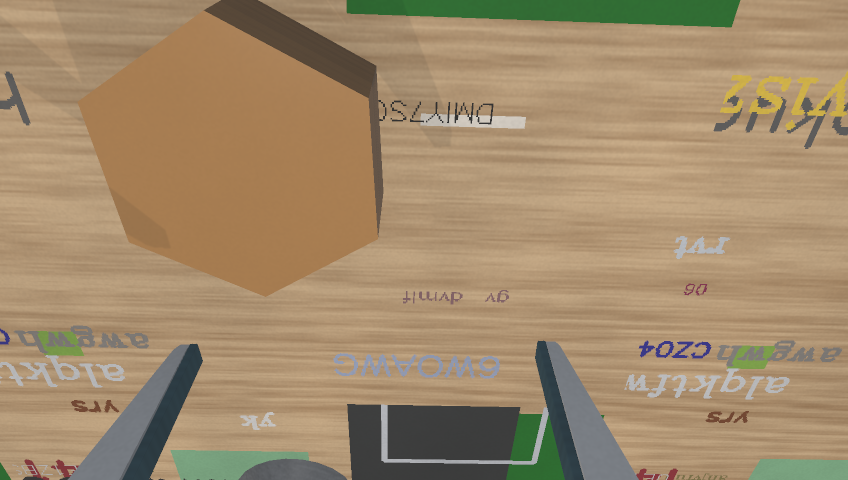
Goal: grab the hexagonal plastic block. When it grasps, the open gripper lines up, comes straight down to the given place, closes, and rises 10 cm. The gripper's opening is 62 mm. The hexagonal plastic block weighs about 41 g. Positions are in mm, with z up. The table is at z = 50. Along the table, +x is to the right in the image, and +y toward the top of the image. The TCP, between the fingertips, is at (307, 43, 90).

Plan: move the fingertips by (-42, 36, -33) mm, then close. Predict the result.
A finger hits the hexagonal plastic block on the way in.

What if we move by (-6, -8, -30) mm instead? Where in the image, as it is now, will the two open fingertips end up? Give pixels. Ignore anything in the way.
(223, 286) and (482, 284)

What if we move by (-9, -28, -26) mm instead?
(226, 358) and (470, 356)
